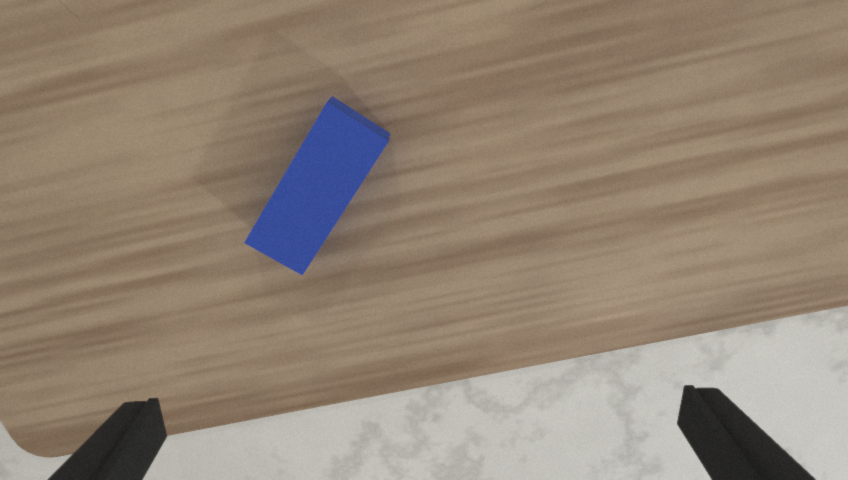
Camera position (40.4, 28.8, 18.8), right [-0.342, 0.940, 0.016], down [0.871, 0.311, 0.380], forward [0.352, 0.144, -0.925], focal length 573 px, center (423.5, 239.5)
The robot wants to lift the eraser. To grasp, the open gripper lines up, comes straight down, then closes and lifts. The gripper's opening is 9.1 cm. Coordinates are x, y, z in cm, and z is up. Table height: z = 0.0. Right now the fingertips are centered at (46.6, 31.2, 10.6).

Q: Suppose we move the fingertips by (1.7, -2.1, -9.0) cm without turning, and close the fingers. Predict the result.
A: The fingers miss it, and close on air.
